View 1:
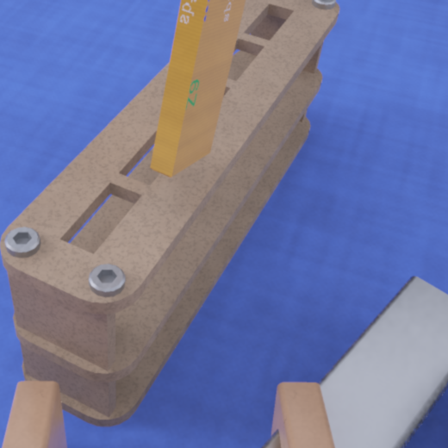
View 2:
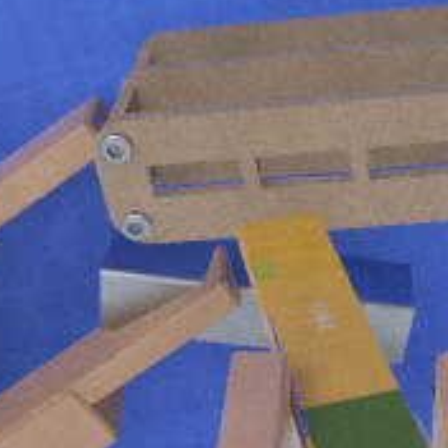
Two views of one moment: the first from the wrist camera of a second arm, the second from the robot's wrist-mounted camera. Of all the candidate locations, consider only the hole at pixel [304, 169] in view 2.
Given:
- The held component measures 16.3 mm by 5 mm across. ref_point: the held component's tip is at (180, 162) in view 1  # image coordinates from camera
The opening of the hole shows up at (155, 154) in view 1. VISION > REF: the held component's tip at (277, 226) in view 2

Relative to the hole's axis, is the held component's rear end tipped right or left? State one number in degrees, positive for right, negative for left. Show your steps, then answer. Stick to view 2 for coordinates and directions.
Tip at (277, 226)
50 mm back along its center line: (343, 396)
If it were straight, that would be at (254, 411)
The difference has a component of 86.5 px right
At about 6.41 px/mm, that's 86.5 / 6.41 = 13.5 mm
Its rear end leans asin(13.5 / 50) = 16° that way, so its tip points left
=> 16
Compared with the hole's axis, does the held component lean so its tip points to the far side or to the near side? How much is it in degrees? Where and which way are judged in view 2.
far side, 4 degrees
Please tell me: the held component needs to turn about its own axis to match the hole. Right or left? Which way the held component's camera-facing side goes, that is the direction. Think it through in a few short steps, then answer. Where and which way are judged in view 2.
Across its tip, its midline runs from (240, 232) to (313, 220)
Matched to the hole, that would run from (240, 235) to (313, 217)
So it's rolled about 5° right
=> left
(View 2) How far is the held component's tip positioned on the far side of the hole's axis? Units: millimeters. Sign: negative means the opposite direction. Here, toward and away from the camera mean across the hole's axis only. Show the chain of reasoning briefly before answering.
View 2: tip at (277, 226), hole at (304, 169)
View 1: tip at (180, 162), hole at (155, 154)
Let g be the gap along the axis, d the offset away from view 2's camera, and s the offset to the right in view 2
s ≈ -4.2 mm
In view 2 it looks 11.9 mm out along the axis: 0.52 g + 0.85 d + 0.02 s = 11.9
In view 1 it looks -1.3 mm out along the axis: 0.77 g - 0.4 d + 0.5 s = -1.3
Solving: g = 6.3 mm, d = 10.2 mm
=> 10.2
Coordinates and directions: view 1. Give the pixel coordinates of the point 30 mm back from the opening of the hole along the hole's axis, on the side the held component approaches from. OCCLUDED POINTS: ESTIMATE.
(161, 31)
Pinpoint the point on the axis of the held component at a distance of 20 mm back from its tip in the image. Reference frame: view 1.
(200, 67)
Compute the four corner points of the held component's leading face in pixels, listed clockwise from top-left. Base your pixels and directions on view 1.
(153, 170), (190, 148), (206, 154), (170, 177)
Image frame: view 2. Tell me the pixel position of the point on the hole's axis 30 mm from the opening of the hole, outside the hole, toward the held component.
(296, 259)
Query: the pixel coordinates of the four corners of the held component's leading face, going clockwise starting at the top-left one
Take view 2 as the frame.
(239, 224), (313, 212), (314, 228), (241, 240)
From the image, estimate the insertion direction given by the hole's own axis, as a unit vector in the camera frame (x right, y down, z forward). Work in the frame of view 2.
[0.02, -0.51, 0.86]
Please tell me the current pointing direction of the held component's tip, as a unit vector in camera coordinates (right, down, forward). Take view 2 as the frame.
[-0.26, -0.47, 0.85]
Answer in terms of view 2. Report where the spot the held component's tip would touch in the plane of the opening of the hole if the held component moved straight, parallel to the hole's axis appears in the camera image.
(279, 208)
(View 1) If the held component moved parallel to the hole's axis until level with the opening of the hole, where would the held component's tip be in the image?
(178, 185)
